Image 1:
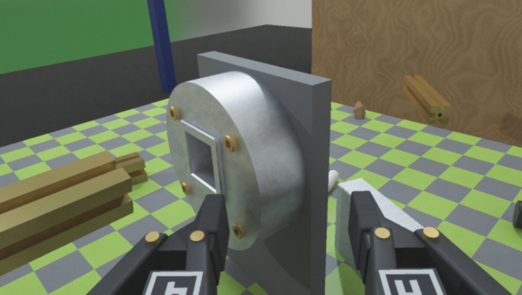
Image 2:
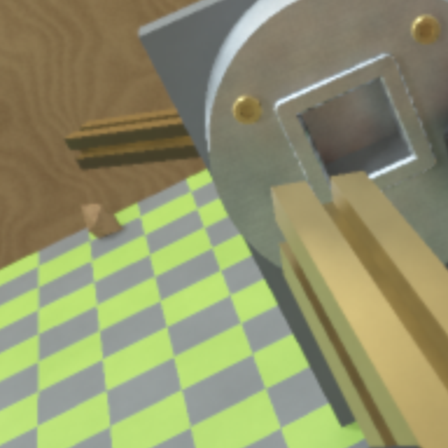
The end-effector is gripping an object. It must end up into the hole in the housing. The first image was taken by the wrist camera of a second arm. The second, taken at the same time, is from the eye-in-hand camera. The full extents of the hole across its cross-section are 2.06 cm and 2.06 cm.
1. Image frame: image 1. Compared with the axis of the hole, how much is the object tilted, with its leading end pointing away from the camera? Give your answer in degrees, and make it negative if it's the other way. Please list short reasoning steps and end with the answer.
If it were straight, the object would be seen about 78° from end-on
It's seen about 73° from end-on
Its tail end leans 78 - 73 = 5° toward the camera, so its leading end points away from the camera
Answer: 5

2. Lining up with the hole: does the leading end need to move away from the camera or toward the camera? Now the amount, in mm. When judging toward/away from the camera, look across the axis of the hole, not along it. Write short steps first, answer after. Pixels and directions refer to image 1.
Image 1: leading end at [120, 181], hole at [200, 161]
Image 2: leading end at [323, 223], hole at [357, 136]
Let g be the gap along the axis, d the offset away from image 1's camera, and s the offset downward in image 1
s ≈ -3.4 mm
In image 1 it looks 33.5 mm out along the axis: 0.92 g + 0.4 d = 33.5
In image 2 it looks -14.6 mm across the axis (right is positive): -0.89 d + 0.45 s = -14.6
Solving: g = 30.0 mm, d = 14.7 mm
Answer: Toward, 14.7 mm

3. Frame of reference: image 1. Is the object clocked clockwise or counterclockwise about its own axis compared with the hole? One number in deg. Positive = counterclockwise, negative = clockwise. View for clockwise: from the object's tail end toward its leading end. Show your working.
Across its leading end, its midline runs from [108, 168] to [132, 195]
Matched to the hole, that would run from [109, 173] to [131, 190]
So it's rolled about 17° clockwise
Answer: -17

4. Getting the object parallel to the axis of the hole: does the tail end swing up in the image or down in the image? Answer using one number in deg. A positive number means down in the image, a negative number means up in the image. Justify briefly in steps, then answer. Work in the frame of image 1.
Leading end at [120, 181]
30 mm back along its center line: [43, 213]
If it were straight, that would be at [40, 209]
The difference has a component of 4.4 px down in the image
At about 2.7 px/mm, that's 4.4 / 2.7 = 1.6 mm
Its tail end leans asin(1.6 / 30) = 3° that way, so its leading end points up in the image
Answer: -3

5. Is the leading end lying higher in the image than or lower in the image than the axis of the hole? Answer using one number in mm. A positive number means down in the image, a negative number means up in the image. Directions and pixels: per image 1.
-3.4
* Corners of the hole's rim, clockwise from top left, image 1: [185, 132], [210, 147], [215, 191], [191, 173]
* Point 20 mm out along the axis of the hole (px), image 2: [370, 163]
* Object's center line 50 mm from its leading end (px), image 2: [384, 316]
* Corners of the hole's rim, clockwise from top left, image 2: [299, 115], [380, 79], [413, 156], [334, 191]
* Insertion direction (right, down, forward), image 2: [-0.20, -0.43, 0.88]
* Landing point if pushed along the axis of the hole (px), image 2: [308, 176]
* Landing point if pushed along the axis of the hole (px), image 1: [185, 158]
